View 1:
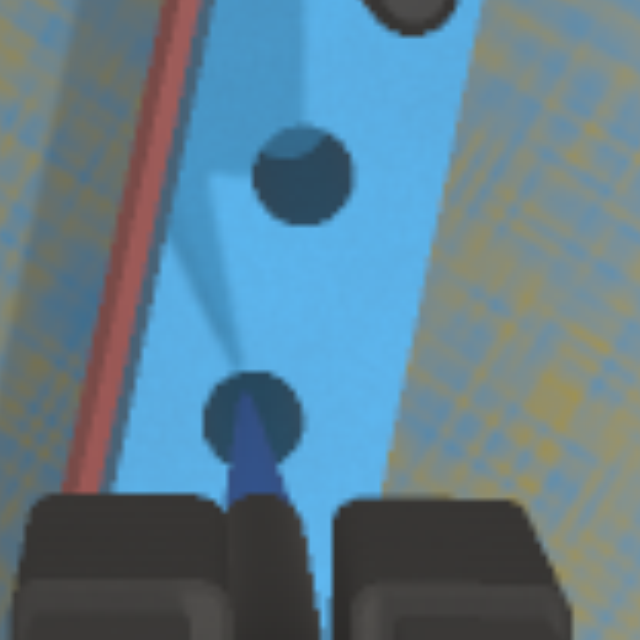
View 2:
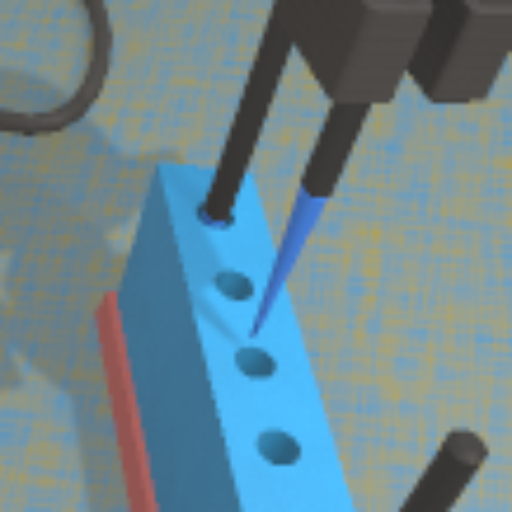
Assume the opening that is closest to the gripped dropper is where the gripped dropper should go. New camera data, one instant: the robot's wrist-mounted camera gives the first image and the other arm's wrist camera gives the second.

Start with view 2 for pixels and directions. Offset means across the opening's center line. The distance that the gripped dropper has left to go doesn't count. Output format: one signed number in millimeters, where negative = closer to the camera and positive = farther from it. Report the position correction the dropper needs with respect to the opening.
-1.7
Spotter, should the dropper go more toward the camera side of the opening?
Yes
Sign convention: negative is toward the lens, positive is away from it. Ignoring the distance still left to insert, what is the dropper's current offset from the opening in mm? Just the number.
1.7
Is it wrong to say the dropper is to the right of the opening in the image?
Yes
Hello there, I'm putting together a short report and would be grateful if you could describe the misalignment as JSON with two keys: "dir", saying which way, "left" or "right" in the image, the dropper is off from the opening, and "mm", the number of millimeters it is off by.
{"dir": "left", "mm": 2.4}
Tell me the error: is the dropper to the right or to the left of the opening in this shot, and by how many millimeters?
To the left, 2.4 millimeters
